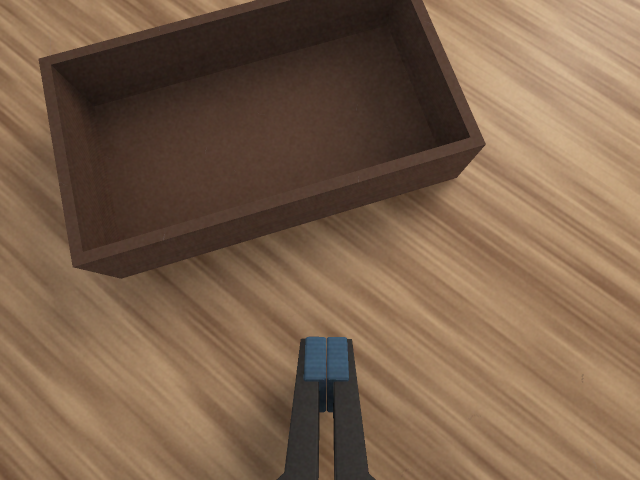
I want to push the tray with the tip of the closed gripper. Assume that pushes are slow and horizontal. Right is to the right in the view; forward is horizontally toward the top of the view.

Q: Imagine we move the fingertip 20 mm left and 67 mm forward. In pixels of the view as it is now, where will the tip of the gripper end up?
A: (275, 175)

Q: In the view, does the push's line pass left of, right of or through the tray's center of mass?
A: Through it

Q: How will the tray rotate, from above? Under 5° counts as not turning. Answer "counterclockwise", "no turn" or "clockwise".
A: no turn
